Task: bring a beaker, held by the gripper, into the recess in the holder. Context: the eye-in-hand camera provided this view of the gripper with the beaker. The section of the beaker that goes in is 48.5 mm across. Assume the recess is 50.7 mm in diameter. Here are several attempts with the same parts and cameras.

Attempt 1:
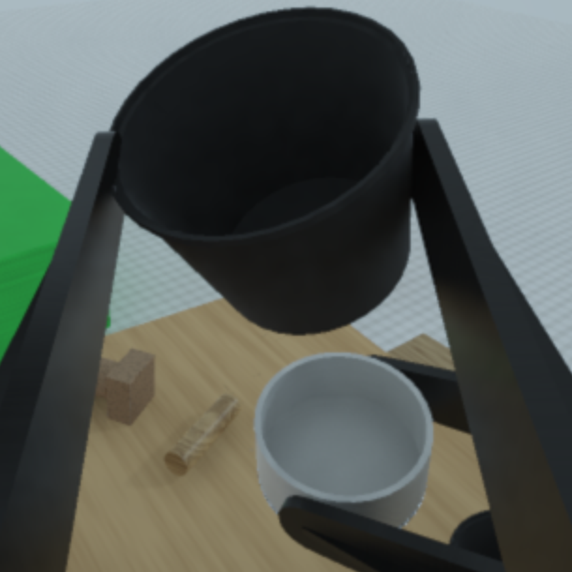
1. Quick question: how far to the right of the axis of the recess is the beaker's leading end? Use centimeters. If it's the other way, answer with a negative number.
-0.90
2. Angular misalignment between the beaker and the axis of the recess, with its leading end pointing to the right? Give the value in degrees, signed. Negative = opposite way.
14
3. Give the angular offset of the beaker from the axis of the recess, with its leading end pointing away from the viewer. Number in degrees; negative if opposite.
11
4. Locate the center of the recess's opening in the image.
(342, 420)
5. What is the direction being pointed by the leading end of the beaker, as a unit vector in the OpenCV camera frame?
[0.32, 0.67, 0.67]
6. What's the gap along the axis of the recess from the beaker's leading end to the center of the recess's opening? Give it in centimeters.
7.46 cm

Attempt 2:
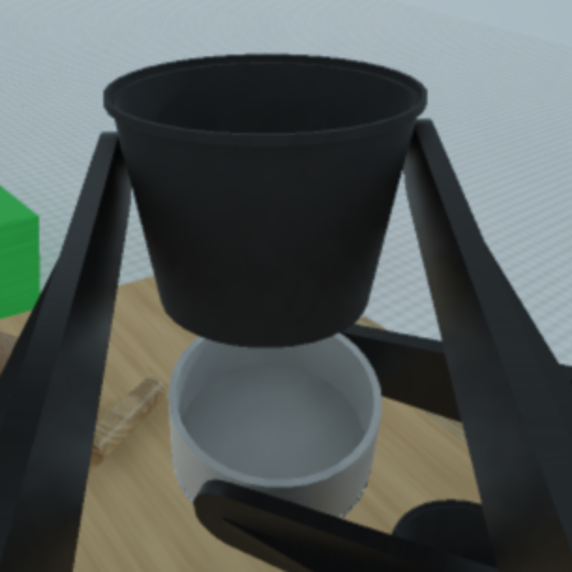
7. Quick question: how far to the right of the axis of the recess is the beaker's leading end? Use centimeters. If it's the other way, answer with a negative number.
-0.38
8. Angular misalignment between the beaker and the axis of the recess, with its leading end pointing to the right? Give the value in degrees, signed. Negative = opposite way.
2
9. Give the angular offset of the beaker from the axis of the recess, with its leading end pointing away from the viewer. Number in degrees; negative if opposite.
-15
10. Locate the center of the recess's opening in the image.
(274, 390)
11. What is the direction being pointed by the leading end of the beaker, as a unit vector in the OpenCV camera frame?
[0.01, 0.94, 0.34]
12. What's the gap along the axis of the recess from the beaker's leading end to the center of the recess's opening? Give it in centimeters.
3.37 cm

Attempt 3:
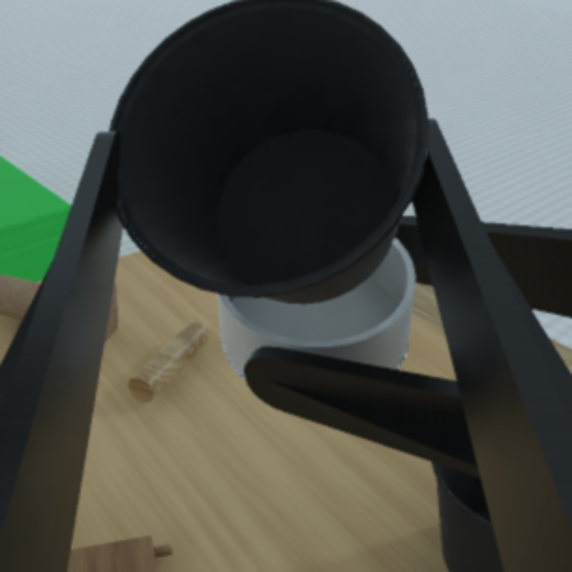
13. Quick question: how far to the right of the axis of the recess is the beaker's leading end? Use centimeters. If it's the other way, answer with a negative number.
-0.26
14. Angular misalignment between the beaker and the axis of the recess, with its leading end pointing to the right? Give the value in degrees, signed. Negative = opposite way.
11
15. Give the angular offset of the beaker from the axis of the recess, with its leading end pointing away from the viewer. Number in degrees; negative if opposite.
31
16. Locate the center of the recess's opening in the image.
(314, 270)
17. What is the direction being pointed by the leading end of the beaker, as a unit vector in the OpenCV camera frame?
[0.27, 0.39, 0.88]
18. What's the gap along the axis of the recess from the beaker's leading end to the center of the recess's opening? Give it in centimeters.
2.10 cm

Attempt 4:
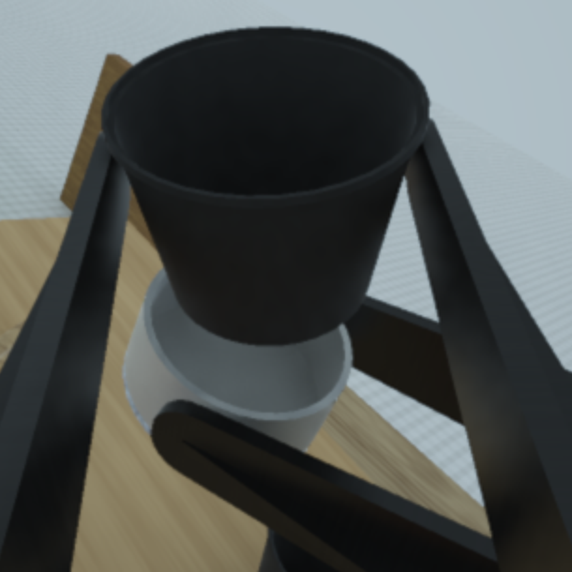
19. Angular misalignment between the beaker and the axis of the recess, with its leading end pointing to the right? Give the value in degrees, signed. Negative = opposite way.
19
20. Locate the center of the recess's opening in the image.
(249, 326)
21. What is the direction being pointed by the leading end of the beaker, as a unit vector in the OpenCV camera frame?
[0.06, 0.81, 0.58]
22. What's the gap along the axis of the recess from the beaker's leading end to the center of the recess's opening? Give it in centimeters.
1.49 cm

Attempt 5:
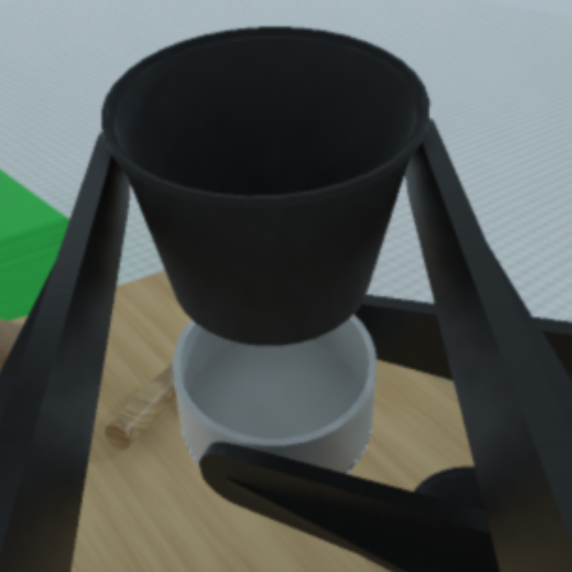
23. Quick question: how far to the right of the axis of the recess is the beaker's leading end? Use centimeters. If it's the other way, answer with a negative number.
0.00
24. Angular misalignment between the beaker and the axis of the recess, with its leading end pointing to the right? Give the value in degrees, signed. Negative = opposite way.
0
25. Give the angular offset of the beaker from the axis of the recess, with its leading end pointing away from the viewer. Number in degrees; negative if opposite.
0
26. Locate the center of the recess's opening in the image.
(273, 357)
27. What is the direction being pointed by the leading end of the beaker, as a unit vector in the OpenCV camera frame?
[0.06, 0.81, 0.58]
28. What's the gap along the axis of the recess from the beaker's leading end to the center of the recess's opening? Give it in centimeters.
3.18 cm

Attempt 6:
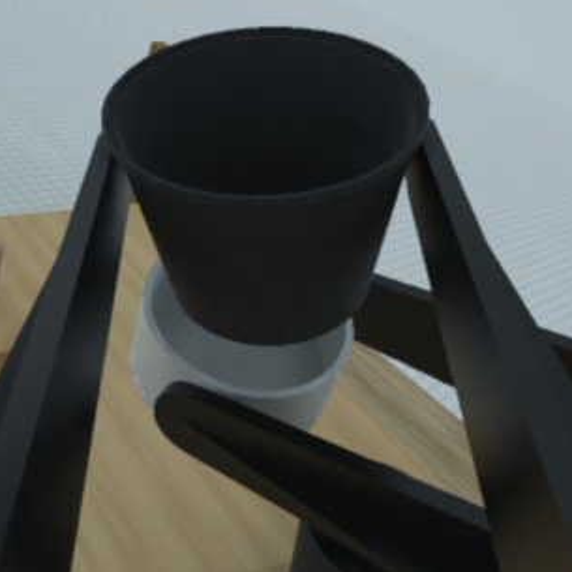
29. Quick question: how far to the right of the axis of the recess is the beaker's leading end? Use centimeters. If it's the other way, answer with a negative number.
0.20
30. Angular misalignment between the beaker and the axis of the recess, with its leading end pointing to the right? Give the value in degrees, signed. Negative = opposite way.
15
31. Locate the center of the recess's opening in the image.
(249, 306)
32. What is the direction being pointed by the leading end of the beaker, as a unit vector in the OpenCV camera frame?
[0.06, 0.81, 0.58]
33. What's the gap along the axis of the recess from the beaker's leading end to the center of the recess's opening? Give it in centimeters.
1.29 cm

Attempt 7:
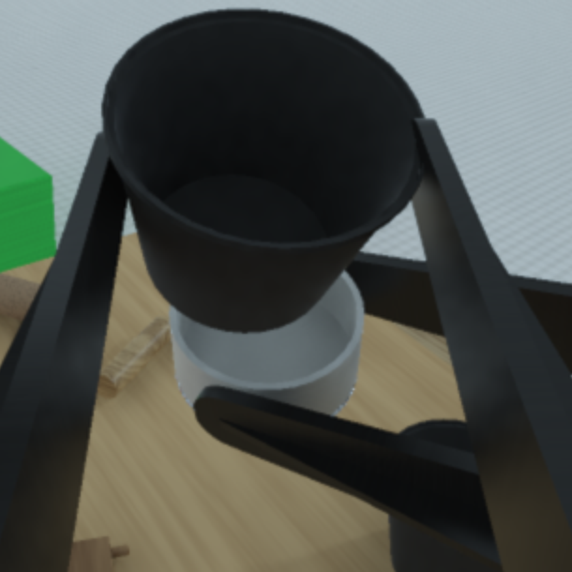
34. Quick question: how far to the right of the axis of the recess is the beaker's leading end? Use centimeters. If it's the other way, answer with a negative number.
-0.72
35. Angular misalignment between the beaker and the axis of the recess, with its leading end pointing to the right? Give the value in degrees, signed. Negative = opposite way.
-8
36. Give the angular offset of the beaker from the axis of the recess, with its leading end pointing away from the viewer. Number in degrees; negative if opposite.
11
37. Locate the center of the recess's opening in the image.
(266, 307)
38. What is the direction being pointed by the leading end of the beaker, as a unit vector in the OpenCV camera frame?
[-0.12, 0.65, 0.75]
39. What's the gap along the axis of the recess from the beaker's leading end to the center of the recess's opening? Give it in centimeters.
2.87 cm

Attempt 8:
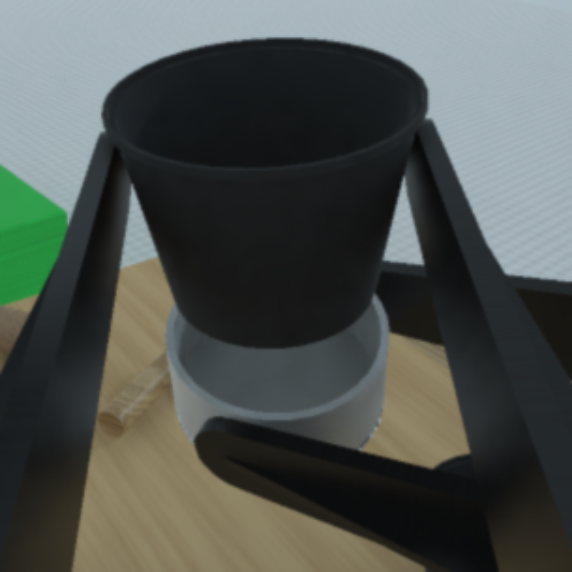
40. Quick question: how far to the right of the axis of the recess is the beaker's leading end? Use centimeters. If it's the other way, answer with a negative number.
-0.04
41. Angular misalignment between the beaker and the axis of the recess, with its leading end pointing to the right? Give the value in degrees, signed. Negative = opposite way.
1
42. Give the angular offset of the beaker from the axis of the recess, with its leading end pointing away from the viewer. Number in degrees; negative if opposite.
-7
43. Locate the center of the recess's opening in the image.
(276, 326)
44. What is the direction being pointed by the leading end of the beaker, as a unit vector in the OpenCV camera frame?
[0.07, 0.88, 0.47]
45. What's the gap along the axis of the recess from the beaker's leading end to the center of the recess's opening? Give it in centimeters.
1.18 cm
